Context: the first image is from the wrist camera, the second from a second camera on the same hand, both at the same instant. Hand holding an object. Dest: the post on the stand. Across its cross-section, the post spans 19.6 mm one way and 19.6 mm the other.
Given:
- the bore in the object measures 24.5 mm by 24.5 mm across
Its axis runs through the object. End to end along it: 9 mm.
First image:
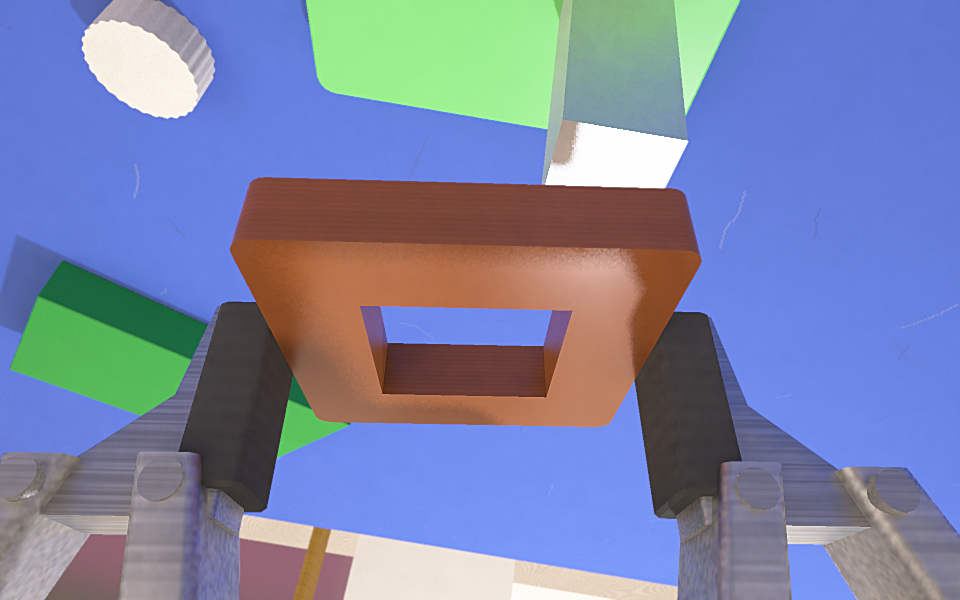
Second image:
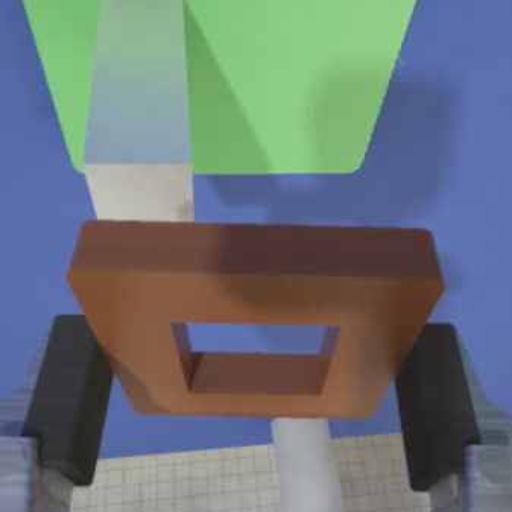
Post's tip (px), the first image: [607, 176]
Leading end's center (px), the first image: [466, 302]
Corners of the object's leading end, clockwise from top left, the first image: [242, 174], [692, 186], [602, 379], [326, 374]
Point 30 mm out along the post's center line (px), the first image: [605, 327]
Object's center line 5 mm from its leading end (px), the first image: [466, 333]
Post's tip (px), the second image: [143, 202]
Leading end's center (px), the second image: [256, 319]
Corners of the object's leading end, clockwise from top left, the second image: [76, 217], [438, 227], [366, 381], [142, 376]
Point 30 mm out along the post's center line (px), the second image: [141, 332]
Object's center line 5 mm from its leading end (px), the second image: [255, 344]
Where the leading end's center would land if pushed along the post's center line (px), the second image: [241, 197]
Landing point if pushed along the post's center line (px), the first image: [491, 161]
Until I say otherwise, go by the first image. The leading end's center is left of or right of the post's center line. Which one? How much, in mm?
Left, 19.5 mm
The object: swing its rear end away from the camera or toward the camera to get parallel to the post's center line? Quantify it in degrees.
Toward, 2°
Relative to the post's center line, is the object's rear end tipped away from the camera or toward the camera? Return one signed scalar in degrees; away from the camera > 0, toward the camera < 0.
2
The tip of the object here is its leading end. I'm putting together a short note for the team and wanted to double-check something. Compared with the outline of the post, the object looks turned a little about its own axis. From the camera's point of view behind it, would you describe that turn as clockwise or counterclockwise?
Counterclockwise
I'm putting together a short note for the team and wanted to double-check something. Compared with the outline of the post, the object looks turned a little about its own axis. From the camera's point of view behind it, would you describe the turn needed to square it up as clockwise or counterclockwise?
Clockwise
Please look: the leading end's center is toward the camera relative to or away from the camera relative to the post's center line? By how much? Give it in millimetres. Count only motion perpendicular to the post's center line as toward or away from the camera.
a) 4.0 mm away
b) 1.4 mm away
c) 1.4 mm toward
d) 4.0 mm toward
c
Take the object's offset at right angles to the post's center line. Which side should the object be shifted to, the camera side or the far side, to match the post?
The far side, 1.4 mm.
